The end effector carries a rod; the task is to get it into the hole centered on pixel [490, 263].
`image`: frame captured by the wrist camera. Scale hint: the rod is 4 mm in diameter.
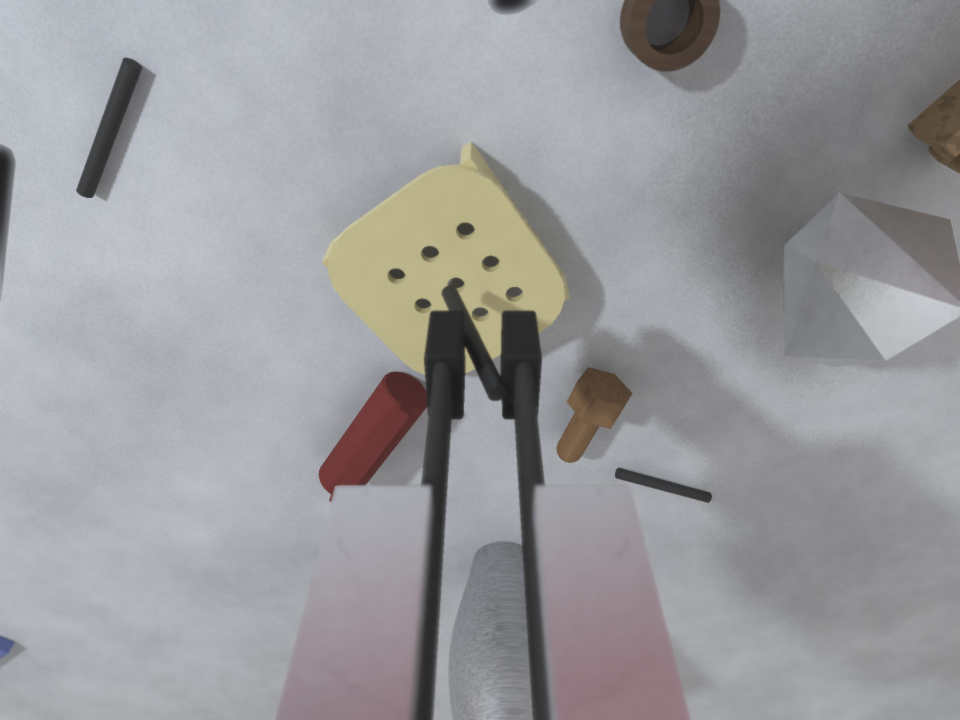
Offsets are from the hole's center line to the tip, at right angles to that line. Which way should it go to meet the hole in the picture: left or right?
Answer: Right
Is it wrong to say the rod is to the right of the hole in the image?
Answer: Yes
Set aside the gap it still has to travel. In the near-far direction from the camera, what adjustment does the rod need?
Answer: Move it nearer the camera.
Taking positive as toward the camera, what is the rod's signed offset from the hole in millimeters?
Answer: -3.0 mm
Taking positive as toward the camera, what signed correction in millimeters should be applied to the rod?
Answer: +3.0 mm
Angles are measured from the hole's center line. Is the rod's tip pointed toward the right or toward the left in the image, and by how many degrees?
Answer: Toward the left, 17°
